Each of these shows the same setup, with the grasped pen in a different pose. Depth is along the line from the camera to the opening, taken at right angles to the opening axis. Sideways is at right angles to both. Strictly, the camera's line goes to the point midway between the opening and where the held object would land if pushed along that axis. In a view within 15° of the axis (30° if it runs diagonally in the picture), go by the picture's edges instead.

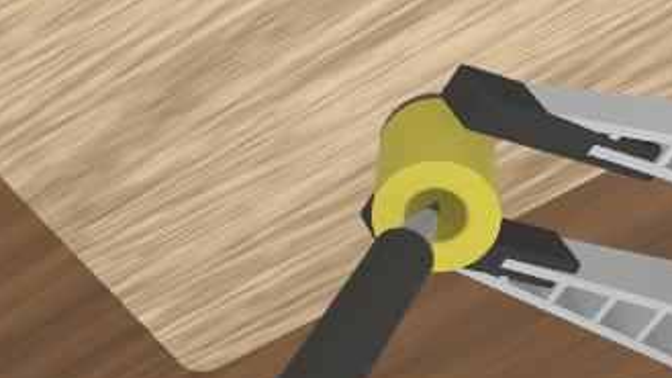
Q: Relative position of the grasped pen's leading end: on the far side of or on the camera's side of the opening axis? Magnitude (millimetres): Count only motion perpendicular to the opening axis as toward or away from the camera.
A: 2.4 mm to the camera's side
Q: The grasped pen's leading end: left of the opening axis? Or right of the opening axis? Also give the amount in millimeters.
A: 0.2 mm right
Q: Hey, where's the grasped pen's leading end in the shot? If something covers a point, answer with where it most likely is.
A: (436, 204)
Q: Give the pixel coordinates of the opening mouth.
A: (435, 217)
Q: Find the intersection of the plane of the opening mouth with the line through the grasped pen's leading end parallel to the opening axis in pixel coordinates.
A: (436, 203)
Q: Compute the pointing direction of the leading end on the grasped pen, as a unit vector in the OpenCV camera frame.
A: [0.48, -0.42, 0.77]

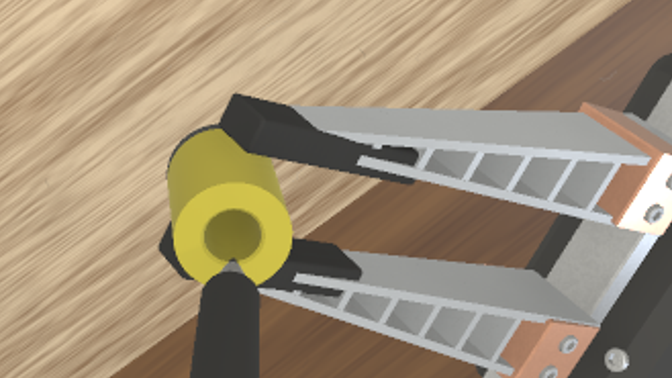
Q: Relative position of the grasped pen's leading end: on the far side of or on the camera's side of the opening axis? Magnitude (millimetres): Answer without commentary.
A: 3.8 mm to the far side
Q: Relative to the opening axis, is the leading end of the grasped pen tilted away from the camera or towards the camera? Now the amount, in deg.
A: 8 degrees away
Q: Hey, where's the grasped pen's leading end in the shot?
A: (233, 260)
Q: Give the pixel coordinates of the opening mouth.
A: (233, 237)
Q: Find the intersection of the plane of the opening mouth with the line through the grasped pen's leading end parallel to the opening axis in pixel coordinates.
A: (233, 259)
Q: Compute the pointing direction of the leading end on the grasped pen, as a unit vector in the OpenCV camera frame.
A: [0.13, -0.29, 0.95]

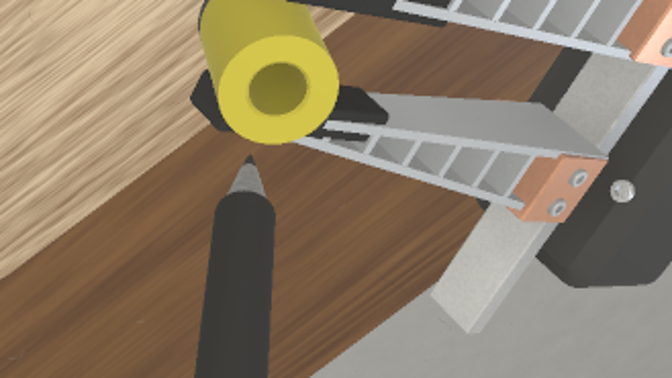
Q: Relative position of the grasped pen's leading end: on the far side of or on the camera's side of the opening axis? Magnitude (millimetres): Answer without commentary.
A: 5.2 mm to the far side
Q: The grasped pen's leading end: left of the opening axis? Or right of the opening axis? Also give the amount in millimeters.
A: 7.2 mm left
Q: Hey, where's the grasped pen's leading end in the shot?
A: (250, 157)
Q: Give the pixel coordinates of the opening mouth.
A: (278, 91)
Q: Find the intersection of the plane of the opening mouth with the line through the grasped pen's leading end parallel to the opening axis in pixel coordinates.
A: (243, 134)
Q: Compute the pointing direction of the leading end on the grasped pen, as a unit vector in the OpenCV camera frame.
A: [0.15, -0.53, 0.84]

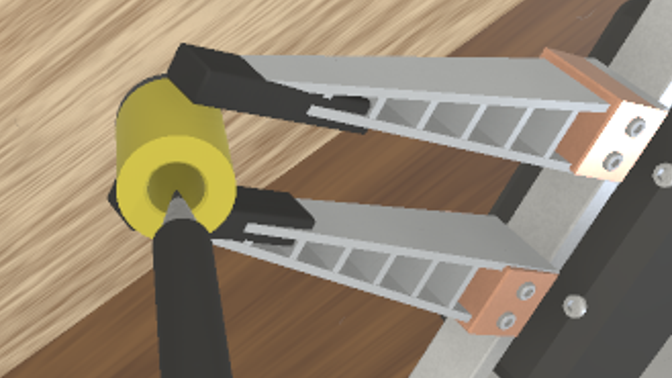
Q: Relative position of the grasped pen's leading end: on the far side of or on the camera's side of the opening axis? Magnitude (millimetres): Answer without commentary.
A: 0.0 mm
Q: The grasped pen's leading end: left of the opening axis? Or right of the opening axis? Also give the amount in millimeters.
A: 0.0 mm
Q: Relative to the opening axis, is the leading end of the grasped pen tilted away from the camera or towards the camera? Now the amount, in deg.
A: 0 degrees
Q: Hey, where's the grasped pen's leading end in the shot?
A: (176, 192)
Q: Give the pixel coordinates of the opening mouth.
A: (176, 190)
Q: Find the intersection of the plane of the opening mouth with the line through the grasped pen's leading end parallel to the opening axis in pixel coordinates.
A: (176, 190)
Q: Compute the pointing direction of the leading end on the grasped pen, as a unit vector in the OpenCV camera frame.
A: [0.01, -0.45, 0.89]

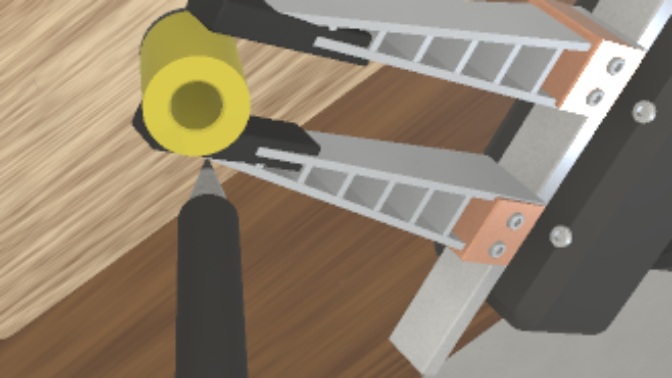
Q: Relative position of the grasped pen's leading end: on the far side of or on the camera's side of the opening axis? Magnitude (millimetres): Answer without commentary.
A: 2.0 mm to the camera's side
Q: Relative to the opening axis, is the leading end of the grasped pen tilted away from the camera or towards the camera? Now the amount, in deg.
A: 4 degrees towards
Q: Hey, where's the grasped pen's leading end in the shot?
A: (207, 161)
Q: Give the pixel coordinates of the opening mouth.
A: (196, 107)
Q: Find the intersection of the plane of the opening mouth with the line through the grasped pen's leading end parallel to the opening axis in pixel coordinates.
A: (196, 95)
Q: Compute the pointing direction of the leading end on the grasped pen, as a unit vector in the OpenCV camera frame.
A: [0.07, -0.52, 0.85]

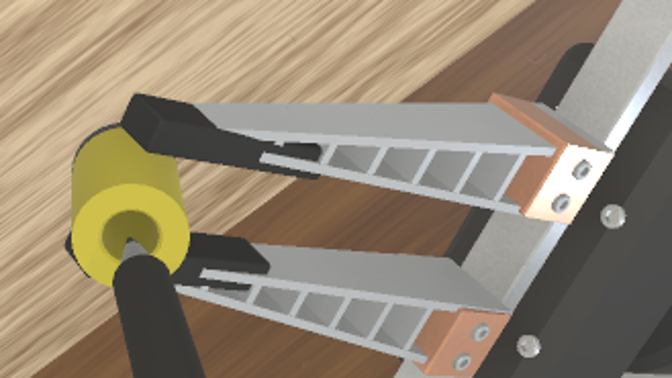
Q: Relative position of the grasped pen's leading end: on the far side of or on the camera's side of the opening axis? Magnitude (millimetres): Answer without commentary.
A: 0.2 mm to the camera's side
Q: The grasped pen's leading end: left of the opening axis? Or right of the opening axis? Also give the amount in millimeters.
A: 0.2 mm left
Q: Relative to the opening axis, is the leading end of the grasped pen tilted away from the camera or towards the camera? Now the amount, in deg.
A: 4 degrees away
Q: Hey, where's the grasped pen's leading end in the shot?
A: (129, 239)
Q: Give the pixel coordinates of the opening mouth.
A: (130, 238)
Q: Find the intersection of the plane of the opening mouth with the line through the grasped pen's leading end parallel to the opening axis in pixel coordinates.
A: (129, 237)
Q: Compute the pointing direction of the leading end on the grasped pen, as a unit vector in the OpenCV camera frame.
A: [-0.08, -0.34, 0.94]
